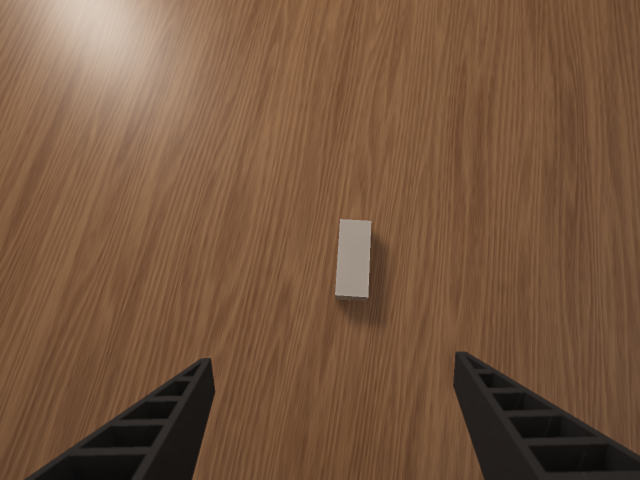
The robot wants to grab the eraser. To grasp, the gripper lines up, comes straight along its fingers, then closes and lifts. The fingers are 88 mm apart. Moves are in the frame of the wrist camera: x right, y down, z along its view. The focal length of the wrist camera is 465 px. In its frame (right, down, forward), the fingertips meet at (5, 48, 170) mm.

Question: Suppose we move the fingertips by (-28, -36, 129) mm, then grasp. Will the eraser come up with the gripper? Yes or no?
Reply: No

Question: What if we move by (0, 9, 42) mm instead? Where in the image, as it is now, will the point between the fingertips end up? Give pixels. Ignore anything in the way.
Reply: (330, 366)

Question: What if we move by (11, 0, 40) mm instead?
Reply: (356, 347)

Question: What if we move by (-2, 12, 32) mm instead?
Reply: (326, 377)
